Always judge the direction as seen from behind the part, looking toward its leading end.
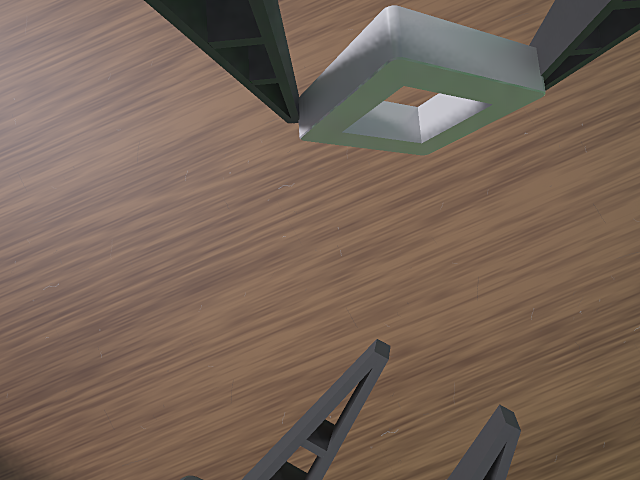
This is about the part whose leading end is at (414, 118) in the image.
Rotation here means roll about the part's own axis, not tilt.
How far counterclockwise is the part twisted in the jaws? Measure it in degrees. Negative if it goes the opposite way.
31
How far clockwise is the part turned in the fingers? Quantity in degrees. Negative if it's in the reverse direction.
-31
